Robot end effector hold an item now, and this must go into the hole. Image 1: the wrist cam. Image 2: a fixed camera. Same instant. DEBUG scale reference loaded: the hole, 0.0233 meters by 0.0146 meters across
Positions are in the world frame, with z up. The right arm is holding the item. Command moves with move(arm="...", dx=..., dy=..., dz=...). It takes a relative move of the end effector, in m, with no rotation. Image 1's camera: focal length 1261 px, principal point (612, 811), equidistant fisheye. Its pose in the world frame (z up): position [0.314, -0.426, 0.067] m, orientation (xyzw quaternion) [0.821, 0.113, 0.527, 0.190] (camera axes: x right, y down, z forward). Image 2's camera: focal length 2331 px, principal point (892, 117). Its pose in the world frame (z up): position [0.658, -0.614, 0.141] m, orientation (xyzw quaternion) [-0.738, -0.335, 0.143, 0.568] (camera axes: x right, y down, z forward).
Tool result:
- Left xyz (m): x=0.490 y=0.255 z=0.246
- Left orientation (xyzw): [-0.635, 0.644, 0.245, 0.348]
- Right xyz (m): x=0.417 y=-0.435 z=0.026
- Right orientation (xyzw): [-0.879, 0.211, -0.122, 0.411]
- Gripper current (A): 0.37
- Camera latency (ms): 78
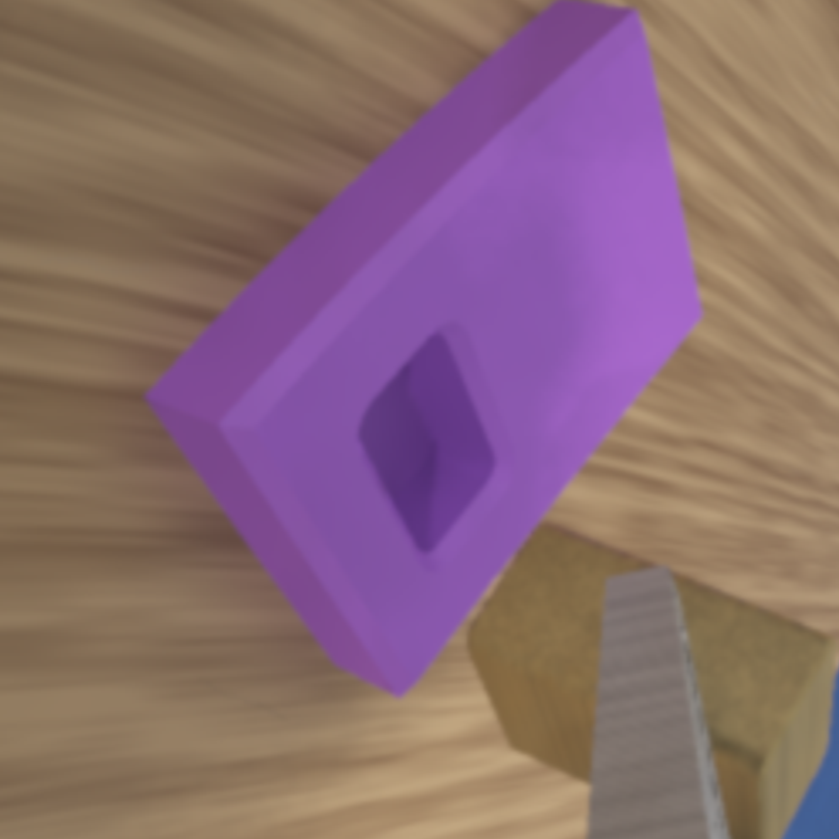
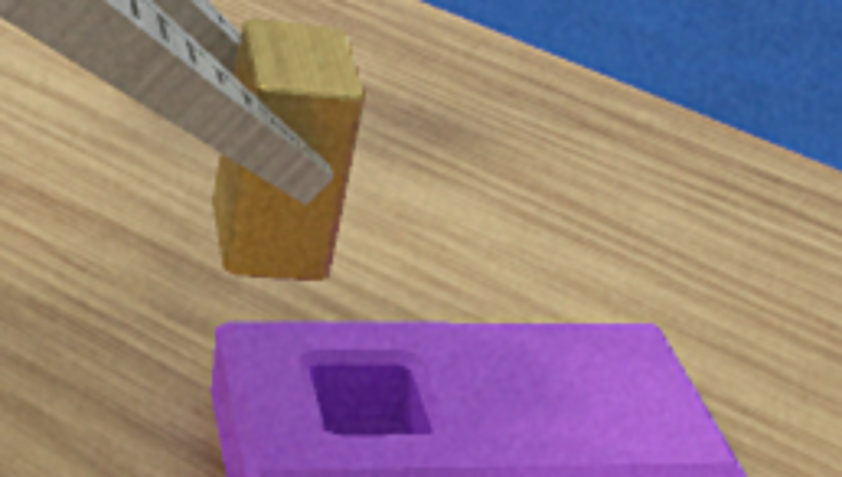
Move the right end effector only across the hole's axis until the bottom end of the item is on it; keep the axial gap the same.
move(arm="right", dx=0.008, dy=0.013, dz=0.000)

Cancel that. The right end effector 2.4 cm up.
move(arm="right", dx=0.000, dy=0.000, dz=0.024)
